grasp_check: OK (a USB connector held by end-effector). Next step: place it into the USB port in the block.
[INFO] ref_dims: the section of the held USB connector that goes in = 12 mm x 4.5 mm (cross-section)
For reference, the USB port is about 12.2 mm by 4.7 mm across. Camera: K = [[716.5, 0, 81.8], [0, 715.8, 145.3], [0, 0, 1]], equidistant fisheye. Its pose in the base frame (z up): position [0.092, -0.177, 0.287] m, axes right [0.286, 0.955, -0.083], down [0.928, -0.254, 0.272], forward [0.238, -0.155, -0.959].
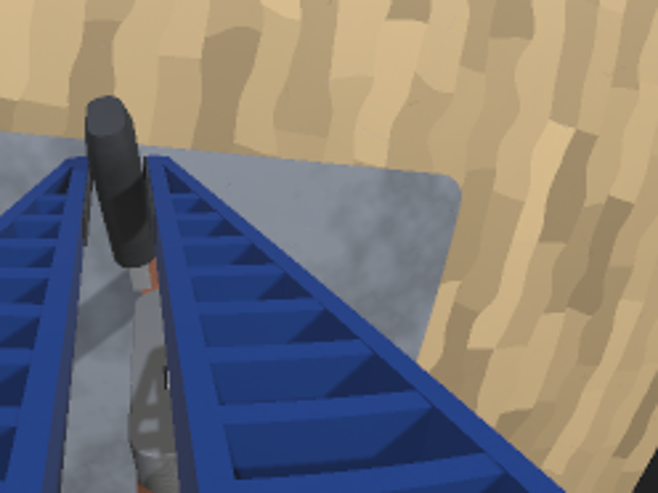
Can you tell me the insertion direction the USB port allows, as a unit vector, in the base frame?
[1.00, -0.07, 0.00]

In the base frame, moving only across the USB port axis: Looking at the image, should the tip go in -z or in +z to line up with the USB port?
-z

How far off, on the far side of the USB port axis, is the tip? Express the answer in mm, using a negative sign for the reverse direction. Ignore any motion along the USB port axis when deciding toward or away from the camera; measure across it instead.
-8

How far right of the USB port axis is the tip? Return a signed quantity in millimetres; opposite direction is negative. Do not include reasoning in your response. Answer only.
-3

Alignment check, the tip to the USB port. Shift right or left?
Right

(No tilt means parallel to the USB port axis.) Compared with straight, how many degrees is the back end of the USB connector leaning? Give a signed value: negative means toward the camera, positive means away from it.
-28.1°

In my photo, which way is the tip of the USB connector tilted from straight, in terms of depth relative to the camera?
Away from the camera

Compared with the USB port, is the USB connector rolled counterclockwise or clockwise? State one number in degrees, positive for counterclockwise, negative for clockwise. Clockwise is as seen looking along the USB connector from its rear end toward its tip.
1.6

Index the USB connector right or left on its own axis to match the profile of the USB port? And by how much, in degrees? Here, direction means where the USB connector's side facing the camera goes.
Left, 1.6°

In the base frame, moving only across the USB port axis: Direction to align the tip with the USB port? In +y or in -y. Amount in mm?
+y, 2 mm
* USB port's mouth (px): [172, 376]
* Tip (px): [140, 271]
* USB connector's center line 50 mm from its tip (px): [107, 124]
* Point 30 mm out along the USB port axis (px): [153, 284]
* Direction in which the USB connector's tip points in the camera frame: [0.19, 0.71, 0.67]
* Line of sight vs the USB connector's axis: 36.8°

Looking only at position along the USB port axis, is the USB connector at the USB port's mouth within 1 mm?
No
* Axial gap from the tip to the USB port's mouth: 38 mm
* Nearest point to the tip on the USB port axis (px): [148, 256]
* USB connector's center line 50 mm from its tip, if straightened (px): [98, 77]
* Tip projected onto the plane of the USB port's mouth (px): [165, 393]
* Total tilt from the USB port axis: 28.1°
